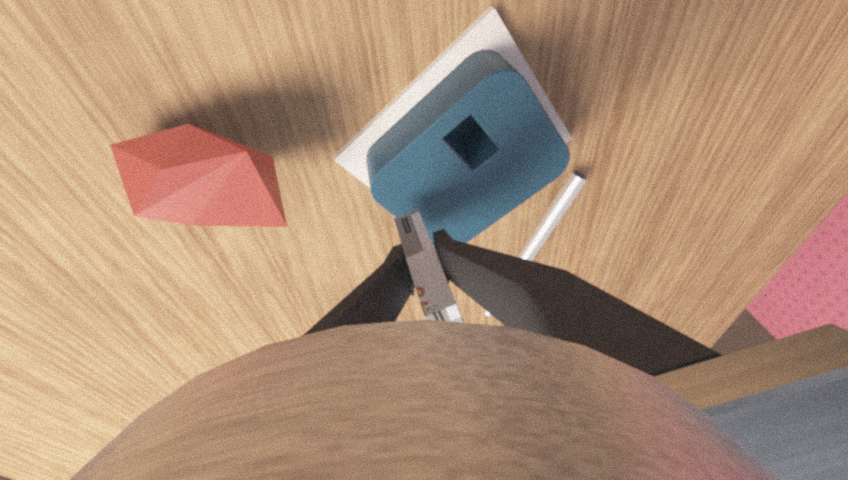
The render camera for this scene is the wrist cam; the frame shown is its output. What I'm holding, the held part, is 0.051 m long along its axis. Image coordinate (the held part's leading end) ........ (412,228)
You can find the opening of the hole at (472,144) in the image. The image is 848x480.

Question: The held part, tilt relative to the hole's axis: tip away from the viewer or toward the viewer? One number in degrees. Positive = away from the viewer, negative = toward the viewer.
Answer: 1

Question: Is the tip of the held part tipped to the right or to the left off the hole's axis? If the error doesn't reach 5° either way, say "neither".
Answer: neither

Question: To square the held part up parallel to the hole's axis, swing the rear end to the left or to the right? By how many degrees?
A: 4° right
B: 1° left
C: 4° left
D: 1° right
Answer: C

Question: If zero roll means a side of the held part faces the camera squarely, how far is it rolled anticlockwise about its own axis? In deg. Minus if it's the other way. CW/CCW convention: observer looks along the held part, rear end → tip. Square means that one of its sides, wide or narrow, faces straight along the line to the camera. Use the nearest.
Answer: 3

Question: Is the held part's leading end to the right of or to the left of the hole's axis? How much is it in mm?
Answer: Left, 35 mm

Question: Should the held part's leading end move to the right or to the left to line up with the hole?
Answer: Right

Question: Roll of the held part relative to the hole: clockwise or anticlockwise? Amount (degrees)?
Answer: Clockwise, 23°

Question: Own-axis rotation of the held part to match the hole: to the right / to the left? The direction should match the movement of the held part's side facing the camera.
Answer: Left

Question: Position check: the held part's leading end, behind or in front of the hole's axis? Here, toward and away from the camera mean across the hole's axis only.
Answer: Behind

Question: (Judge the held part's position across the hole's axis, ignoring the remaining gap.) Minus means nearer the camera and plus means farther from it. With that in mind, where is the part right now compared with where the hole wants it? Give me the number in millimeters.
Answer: +21 mm

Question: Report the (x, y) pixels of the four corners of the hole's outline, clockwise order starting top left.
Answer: (443,138), (471,115), (500,150), (474,171)

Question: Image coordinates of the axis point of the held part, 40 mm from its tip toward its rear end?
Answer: (438,299)

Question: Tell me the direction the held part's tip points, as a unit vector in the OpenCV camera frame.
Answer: [-0.25, -0.64, 0.73]

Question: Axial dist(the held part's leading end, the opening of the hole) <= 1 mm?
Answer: No

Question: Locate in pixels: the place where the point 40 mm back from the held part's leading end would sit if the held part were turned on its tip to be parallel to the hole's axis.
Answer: (432,303)

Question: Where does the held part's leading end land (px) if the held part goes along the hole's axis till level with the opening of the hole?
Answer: (408,214)

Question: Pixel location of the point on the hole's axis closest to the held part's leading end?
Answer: (480,157)
